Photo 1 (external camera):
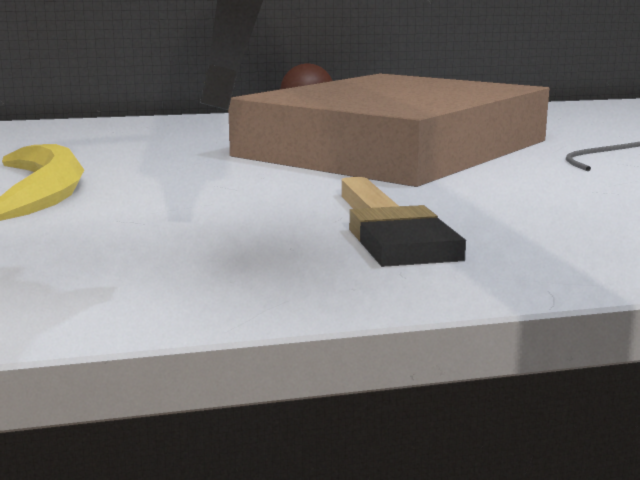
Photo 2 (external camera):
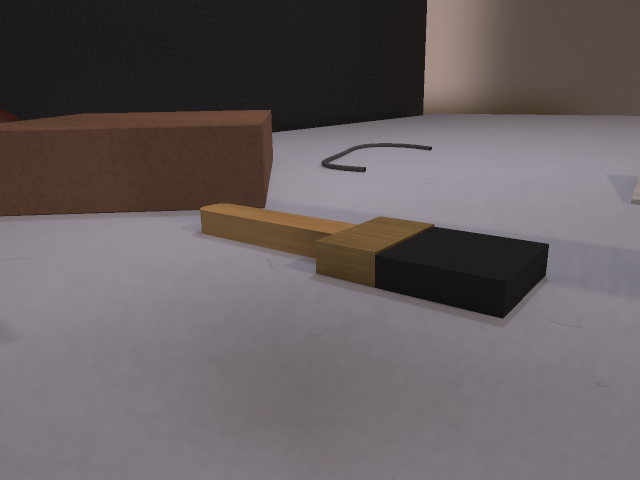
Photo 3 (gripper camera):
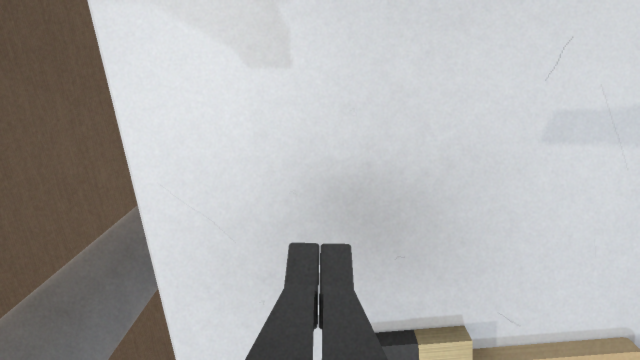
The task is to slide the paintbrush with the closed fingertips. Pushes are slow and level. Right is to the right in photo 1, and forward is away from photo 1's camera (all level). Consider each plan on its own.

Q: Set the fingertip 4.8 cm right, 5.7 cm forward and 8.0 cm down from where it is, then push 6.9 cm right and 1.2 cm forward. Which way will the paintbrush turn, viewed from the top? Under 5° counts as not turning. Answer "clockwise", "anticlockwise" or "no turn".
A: anticlockwise

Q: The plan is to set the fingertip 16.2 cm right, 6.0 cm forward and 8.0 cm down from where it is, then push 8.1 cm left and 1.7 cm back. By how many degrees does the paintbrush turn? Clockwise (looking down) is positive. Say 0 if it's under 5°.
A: 30

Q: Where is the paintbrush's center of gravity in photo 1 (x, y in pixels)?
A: (389, 220)

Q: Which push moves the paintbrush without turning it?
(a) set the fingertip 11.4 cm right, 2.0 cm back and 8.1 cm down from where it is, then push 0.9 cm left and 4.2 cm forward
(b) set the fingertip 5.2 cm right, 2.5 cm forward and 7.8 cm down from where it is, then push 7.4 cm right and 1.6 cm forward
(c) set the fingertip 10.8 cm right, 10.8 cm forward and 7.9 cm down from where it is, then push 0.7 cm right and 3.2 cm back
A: (a)

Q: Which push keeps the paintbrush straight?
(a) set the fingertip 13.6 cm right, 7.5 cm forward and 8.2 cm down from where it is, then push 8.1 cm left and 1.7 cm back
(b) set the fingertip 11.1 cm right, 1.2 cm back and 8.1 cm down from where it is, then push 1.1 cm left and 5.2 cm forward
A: (b)

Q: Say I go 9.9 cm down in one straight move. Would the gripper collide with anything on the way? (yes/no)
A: yes

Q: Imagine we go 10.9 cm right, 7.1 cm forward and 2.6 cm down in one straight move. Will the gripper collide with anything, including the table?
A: No

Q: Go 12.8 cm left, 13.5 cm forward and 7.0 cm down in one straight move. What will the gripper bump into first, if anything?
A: The banana
